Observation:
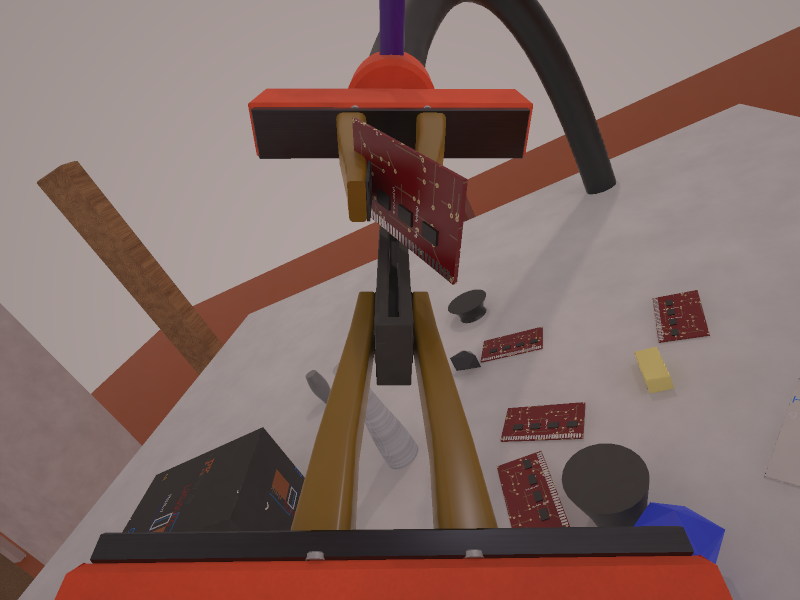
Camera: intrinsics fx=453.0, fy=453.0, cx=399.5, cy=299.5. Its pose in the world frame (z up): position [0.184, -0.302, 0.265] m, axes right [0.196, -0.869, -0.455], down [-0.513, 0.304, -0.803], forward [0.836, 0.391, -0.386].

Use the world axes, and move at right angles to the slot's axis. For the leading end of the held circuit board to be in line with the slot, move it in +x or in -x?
-x
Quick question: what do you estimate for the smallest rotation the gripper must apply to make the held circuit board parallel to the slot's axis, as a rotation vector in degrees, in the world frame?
[-1, 3, 2]
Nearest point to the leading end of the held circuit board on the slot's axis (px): [393, 254]
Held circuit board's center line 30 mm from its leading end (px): [401, 159]
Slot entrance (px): [393, 260]
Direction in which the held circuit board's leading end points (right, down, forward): [-0.01, 0.78, 0.62]
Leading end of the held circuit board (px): [401, 240]
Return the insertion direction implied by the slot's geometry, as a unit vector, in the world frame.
[0.05, 0.48, -0.88]
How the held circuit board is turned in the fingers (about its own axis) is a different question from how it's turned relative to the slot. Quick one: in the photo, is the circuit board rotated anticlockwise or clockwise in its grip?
It's rotated anticlockwise in its grip.
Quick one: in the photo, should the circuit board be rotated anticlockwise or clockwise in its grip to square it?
It should be rotated clockwise in its grip.
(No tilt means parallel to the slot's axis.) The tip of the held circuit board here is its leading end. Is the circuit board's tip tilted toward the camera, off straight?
No.
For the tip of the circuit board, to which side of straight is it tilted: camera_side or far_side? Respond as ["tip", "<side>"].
["tip", "far_side"]
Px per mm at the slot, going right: 2.9
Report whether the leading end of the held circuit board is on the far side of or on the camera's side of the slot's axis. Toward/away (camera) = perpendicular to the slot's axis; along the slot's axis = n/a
Far side
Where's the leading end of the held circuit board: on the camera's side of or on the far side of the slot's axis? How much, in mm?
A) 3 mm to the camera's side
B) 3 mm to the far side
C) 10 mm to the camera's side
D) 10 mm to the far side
D
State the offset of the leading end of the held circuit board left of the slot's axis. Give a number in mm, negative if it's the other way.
-3
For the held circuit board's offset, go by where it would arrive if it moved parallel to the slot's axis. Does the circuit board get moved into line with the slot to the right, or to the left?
left
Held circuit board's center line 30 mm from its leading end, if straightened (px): [401, 157]
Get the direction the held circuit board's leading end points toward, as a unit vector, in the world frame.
[0.12, 0.49, -0.87]
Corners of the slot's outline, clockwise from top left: [389, 220], [396, 220], [398, 315], [388, 315]
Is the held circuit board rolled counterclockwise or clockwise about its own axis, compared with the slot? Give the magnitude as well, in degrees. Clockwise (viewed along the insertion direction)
Counterclockwise, 32°
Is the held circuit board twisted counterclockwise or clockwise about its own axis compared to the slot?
Counterclockwise
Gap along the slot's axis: 2 mm
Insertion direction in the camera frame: [0.00, 0.82, 0.57]
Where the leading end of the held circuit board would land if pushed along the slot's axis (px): [400, 246]
